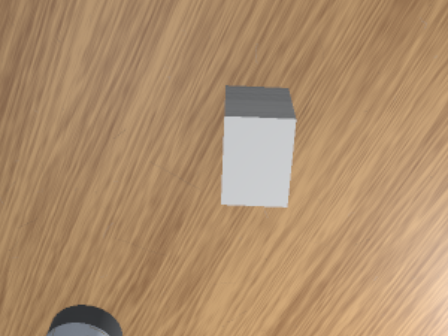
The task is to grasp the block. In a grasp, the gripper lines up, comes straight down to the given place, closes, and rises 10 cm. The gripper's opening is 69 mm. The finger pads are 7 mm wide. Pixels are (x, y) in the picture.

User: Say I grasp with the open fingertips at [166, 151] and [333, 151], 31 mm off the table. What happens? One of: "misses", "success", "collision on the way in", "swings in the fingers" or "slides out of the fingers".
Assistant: success
